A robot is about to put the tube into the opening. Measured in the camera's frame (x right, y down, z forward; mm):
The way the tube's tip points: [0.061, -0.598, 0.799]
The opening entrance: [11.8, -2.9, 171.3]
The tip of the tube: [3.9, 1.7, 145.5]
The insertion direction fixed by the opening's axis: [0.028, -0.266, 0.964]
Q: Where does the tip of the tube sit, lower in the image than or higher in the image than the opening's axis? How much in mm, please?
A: 2.5 mm higher
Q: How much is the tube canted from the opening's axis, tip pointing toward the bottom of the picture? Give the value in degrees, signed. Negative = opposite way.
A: -21
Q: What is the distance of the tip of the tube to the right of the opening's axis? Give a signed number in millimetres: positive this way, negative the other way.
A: -7.2
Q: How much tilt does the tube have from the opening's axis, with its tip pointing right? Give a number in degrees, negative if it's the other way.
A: 2
